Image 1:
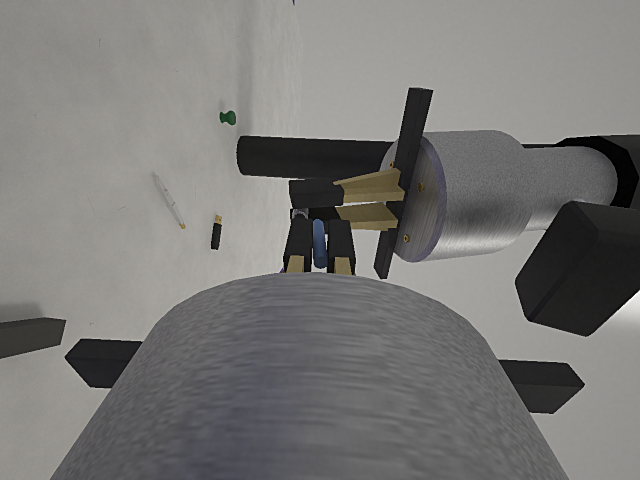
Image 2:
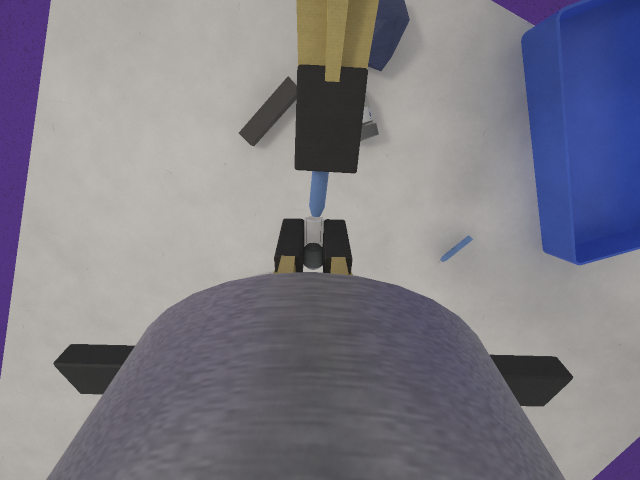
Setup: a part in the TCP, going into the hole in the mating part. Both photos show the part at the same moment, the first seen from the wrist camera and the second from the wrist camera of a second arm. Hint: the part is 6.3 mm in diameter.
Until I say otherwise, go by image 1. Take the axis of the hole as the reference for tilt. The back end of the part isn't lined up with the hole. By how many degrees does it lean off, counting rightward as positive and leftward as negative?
+3°

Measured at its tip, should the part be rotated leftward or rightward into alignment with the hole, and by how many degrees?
Rightward, 3°

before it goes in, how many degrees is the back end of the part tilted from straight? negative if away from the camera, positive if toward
+5°

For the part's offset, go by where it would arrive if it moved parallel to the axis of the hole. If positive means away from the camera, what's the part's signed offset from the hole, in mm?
-1.5 mm

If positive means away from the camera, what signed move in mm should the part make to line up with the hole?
+1.5 mm

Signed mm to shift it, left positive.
9.9 mm
